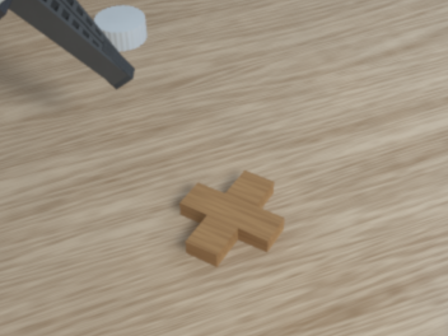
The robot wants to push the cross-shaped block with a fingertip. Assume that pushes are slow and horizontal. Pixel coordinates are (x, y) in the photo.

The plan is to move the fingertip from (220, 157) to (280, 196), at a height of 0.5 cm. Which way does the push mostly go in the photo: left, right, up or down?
right

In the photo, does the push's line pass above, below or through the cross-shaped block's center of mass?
Above it

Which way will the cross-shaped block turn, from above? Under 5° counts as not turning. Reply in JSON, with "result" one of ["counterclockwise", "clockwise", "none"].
{"result": "clockwise"}
